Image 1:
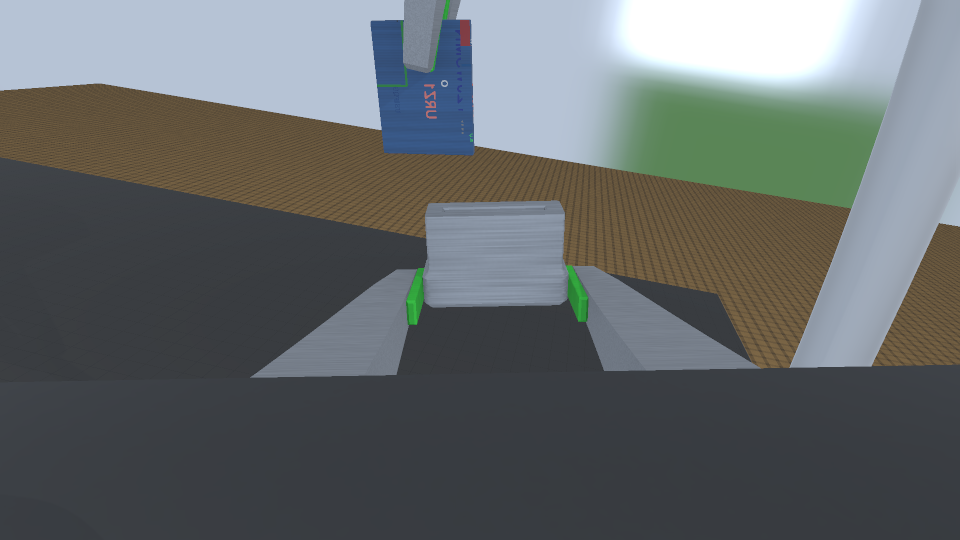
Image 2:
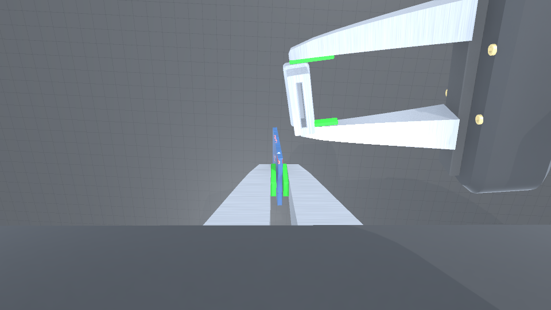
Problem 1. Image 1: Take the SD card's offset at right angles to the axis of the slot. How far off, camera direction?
17.6 mm too far from the camera.
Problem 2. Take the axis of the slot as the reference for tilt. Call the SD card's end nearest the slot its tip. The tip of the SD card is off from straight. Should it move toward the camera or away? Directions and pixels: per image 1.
toward
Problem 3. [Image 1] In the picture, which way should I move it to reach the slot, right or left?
right
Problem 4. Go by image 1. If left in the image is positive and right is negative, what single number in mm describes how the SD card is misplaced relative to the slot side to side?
+16.0 mm
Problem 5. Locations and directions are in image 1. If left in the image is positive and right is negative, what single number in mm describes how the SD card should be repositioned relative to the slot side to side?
-16.0 mm
